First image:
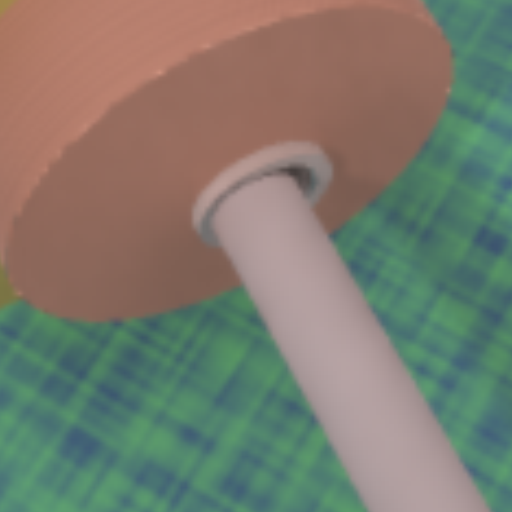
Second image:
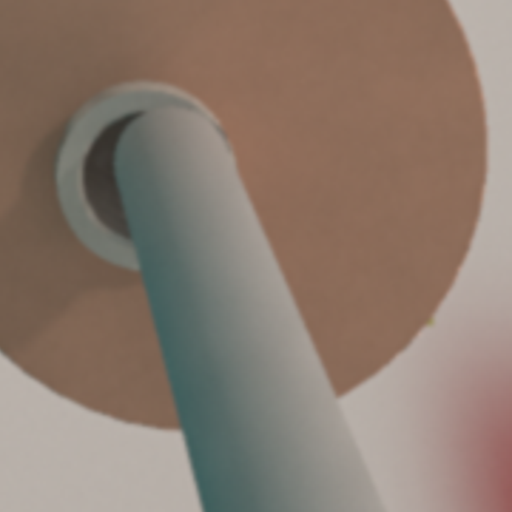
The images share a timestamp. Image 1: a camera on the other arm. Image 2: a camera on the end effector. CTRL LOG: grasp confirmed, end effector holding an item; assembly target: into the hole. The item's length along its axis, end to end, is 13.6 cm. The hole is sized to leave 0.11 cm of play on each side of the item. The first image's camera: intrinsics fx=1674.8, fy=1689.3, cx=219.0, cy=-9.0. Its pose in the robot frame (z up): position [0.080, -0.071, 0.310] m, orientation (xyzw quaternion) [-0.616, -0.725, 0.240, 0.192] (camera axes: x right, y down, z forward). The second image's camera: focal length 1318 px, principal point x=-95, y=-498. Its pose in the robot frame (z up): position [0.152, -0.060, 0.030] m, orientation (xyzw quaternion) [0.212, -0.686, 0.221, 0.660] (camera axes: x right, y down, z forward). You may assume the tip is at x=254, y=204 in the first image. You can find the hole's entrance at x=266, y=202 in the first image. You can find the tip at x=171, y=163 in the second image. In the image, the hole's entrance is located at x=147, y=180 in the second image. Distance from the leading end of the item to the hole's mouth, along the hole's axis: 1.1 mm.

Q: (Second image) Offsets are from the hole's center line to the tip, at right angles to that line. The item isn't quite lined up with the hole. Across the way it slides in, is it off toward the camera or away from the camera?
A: toward
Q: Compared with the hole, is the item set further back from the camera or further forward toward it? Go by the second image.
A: Further forward
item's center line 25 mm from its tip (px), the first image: x=324, y=328
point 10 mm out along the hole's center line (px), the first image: x=293, y=249
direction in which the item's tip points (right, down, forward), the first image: [-0.44, -0.72, 0.53]
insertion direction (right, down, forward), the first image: [-0.43, -0.73, 0.53]
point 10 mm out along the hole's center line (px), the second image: x=158, y=218
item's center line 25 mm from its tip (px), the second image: x=207, y=267
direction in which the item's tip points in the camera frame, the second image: [0.03, 0.00, 1.00]
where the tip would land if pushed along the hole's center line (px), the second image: x=170, y=159
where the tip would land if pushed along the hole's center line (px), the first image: x=251, y=199
